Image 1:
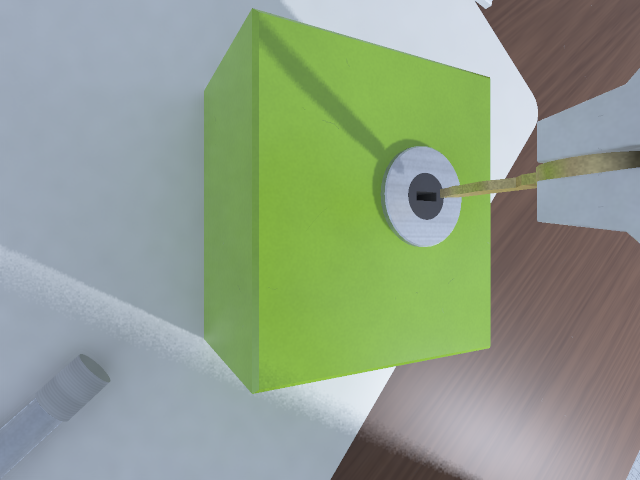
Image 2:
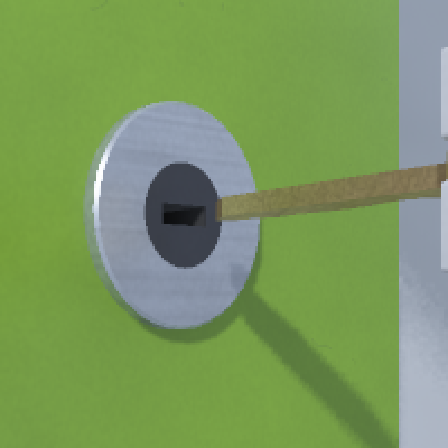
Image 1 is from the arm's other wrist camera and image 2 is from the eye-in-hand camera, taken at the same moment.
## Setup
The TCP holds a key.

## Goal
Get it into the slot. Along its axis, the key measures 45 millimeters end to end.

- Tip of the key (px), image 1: (442, 193)
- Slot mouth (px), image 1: (426, 196)
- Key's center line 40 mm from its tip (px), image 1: (621, 168)
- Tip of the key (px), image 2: (222, 211)
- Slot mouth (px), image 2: (184, 215)
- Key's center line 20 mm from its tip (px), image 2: (387, 189)
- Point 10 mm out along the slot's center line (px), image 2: (250, 206)
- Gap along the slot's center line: 6.0 mm
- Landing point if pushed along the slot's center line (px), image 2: (184, 216)
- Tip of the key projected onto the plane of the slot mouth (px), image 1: (426, 195)
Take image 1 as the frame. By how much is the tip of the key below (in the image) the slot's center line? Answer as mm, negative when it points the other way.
-0.1
